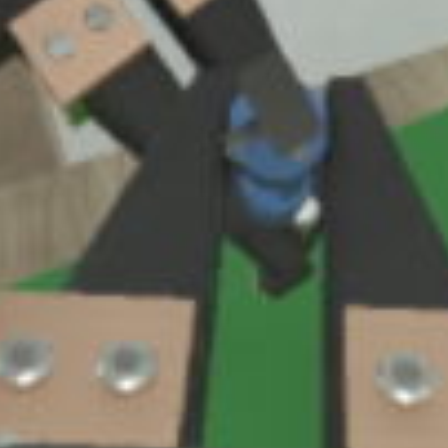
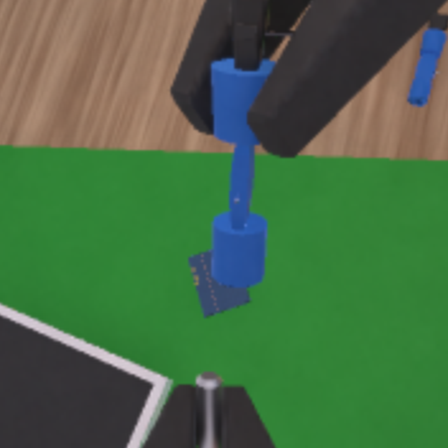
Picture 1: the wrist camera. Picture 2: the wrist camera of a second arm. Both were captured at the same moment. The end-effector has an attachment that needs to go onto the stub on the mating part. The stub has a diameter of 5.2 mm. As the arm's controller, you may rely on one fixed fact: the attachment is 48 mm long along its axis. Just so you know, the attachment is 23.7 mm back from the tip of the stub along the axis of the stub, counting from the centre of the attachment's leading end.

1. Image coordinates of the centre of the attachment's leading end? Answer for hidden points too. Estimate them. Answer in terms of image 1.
(275, 190)
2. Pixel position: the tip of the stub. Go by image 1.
(302, 208)
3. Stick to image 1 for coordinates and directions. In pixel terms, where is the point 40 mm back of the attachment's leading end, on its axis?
(278, 121)
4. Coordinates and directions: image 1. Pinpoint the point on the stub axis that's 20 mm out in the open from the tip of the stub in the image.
(312, 184)
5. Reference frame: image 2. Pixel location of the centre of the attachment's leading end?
(237, 275)
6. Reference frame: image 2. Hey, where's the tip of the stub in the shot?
(208, 375)
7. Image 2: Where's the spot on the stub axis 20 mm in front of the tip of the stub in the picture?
(208, 287)
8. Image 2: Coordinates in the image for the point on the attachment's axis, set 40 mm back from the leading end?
(248, 50)
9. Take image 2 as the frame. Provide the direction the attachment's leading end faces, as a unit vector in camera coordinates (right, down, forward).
[-0.02, 0.90, 0.44]
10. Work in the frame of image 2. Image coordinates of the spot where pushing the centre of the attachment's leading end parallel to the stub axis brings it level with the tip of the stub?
(236, 383)
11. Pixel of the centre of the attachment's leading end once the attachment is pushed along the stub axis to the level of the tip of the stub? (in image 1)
(267, 218)
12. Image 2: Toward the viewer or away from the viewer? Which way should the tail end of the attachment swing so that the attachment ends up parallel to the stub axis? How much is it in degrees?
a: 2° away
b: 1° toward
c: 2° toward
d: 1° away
a
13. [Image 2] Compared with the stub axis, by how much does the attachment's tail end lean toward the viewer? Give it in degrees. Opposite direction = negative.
2
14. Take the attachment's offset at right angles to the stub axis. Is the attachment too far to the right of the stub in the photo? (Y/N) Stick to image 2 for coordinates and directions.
Y
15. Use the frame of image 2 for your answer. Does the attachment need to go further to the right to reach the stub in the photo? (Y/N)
N
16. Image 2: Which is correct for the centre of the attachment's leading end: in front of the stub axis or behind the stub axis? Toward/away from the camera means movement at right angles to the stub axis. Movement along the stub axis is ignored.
In front
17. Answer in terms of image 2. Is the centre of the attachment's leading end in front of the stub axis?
Yes
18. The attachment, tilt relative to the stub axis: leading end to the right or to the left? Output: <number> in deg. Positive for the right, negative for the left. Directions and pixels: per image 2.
-2
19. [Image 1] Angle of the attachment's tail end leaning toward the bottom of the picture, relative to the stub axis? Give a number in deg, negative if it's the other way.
0
